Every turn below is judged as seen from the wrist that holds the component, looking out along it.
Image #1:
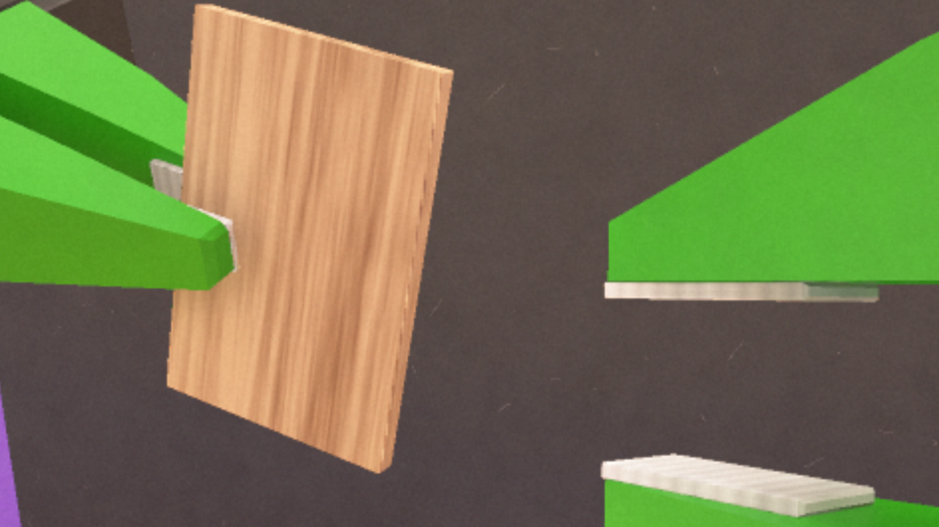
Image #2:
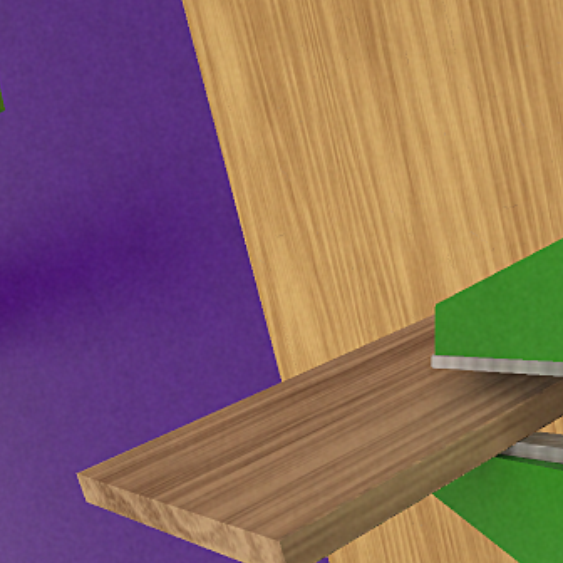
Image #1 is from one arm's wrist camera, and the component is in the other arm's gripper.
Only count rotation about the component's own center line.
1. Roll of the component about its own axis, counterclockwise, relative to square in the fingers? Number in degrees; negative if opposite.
+19
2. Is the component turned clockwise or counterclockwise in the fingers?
Counterclockwise
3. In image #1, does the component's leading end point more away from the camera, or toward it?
Toward
